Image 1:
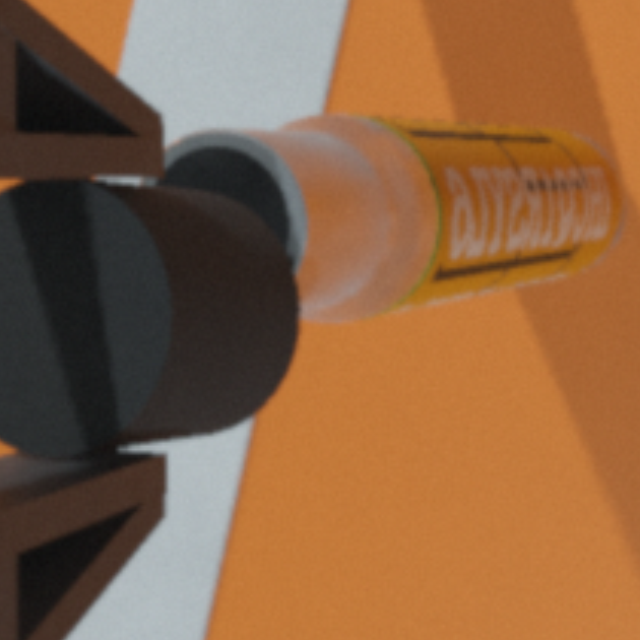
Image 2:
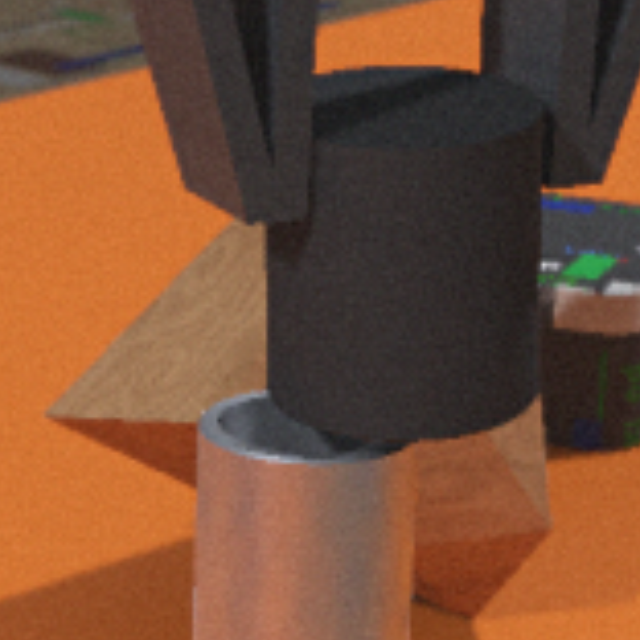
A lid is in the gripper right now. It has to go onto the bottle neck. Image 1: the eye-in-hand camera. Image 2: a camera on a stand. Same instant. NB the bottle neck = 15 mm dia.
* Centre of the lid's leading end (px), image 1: (191, 312)
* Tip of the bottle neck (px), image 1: (215, 225)
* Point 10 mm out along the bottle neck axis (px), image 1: (157, 229)
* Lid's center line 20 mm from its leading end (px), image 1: (52, 315)
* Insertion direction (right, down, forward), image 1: [0.45, 0.05, 0.89]
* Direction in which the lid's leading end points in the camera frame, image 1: [0.48, 0.11, 0.87]
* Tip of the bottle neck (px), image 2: (308, 422)
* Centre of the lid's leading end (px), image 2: (402, 391)
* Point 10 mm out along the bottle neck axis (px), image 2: (313, 282)
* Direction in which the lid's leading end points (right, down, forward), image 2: [0.02, 0.94, 0.33]
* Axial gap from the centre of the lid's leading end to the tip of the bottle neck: 1.8 mm
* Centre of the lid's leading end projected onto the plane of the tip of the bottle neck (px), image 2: (401, 416)
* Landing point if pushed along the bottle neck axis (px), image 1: (201, 311)

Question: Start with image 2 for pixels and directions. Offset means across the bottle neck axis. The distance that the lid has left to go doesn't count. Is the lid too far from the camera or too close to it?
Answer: Too far from the camera, by 2.1 mm.

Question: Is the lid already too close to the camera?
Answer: No

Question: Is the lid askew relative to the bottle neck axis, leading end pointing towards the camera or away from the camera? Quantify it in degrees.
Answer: Away, 3°

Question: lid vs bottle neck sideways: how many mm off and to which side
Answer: 6.3 mm, right

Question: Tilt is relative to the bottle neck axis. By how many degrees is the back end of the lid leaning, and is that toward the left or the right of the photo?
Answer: 2°, toward the left.

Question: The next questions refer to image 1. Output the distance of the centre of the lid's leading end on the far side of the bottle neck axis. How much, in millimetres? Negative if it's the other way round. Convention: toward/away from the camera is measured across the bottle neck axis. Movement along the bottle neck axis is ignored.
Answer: 2.0

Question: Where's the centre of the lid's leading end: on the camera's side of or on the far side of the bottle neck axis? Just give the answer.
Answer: Far side

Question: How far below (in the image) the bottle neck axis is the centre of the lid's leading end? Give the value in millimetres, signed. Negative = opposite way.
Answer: 6.3

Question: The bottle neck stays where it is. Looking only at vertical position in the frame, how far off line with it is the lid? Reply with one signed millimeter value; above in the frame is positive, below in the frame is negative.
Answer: -6.3 mm
